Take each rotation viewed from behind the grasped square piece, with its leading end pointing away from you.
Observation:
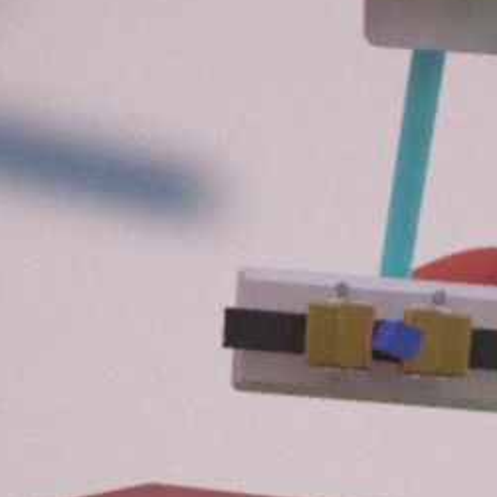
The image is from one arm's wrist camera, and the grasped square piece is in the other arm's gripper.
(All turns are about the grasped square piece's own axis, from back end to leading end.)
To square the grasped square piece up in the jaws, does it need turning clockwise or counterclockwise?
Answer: Clockwise
